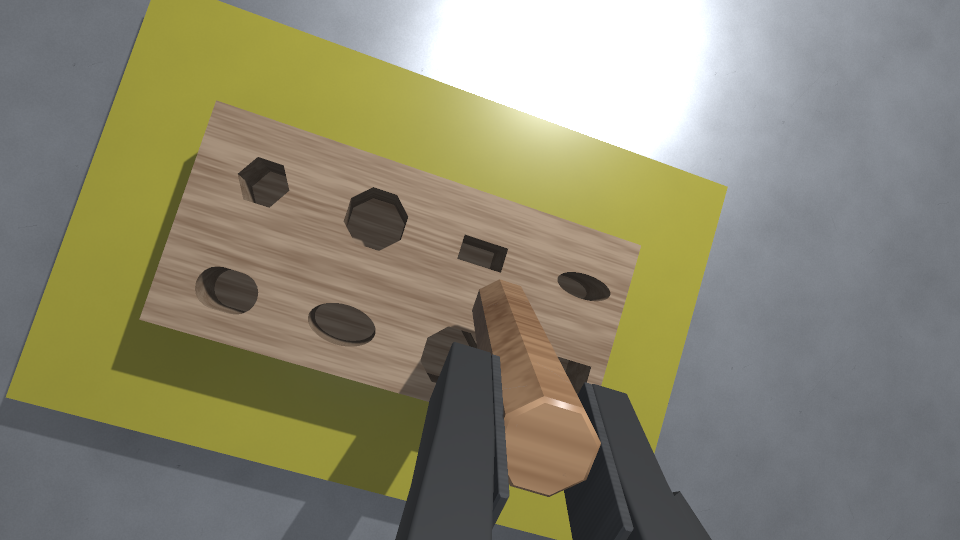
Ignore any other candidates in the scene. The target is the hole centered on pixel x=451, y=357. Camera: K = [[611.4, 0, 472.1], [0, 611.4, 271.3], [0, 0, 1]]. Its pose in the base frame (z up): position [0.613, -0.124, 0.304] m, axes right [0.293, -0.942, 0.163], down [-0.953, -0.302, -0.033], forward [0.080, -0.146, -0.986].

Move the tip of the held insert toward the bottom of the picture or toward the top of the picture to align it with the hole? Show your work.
Tip at (501, 307), hole at (451, 357)
Gap along the axis ≈ 24.5 mm
Pushed straight in, it lands at (488, 305)
Its miss has a component of 50.9 px toward the top of the picture
Scale that way ≈ 2.46 px/mm
Offset = 50.9 / 2.46 = 20.7 mm
Answer: Down
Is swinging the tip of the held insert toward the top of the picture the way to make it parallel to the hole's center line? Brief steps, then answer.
Tip at (501, 307)
50 mm back along its center line: (515, 351)
If it were straight, that would be at (537, 311)
The difference has a component of 40.3 px toward the bottom of the picture
At about 3.46 px/mm, that's 40.3 / 3.46 = 11.6 mm
Its rear end leans asin(11.6 / 50) = 13° that way, so its tip points toward the top of the picture
Answer: No
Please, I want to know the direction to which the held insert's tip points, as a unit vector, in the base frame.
[0.26, -0.05, -0.96]
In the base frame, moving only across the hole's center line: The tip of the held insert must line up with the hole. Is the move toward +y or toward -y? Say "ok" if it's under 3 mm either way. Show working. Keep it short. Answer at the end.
Move to the right ≈ -15.5 mm, along [0.30, -0.95, 0.00]
Move toward the bottom of the picture ≈ 20.7 mm, along [-0.95, -0.30, 0.00]
y: -15.5 × -0.95 + 20.7 × -0.3 = 8.5 mm
Answer: +y
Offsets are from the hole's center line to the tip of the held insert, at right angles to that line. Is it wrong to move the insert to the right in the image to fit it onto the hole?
Yes
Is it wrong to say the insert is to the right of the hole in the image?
No
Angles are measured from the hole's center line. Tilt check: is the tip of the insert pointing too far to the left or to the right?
right
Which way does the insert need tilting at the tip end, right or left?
Left
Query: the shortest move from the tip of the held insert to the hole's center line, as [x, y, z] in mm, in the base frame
[-24.3, 8.6, 0.0]
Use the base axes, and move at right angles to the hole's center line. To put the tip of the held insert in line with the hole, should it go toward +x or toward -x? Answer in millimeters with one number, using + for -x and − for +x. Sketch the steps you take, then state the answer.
Move to the right ≈ -15.5 mm, along [0.30, -0.95, 0.00]
Move toward the bottom of the picture ≈ 20.7 mm, along [-0.95, -0.30, 0.00]
x: -15.5 × 0.3 + 20.7 × -0.95 = -24.3 mm
Answer: +24.3
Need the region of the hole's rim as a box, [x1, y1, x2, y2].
[421, 327, 480, 387]
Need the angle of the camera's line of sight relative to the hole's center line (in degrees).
10 deg
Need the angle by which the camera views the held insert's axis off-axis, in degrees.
16 deg
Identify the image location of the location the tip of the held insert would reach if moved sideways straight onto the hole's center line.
(459, 364)
